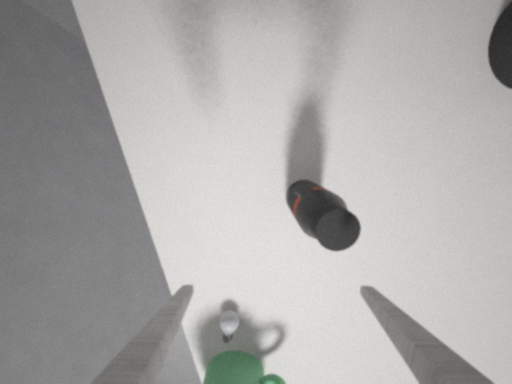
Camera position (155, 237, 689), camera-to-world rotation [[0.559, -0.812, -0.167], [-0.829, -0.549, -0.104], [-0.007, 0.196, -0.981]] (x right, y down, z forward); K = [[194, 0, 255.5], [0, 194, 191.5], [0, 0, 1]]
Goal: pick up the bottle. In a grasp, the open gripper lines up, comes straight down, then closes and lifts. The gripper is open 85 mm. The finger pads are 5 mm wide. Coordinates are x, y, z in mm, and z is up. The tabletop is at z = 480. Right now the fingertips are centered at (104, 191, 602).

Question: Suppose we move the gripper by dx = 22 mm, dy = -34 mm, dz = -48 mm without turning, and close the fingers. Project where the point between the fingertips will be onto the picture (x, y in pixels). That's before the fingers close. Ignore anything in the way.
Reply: (324, 246)

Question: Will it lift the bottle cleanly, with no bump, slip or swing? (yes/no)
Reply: no

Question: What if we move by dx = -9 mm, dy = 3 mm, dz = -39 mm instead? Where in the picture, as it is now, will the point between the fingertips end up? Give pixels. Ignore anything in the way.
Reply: (260, 258)

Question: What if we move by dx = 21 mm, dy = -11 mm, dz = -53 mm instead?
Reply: (298, 228)
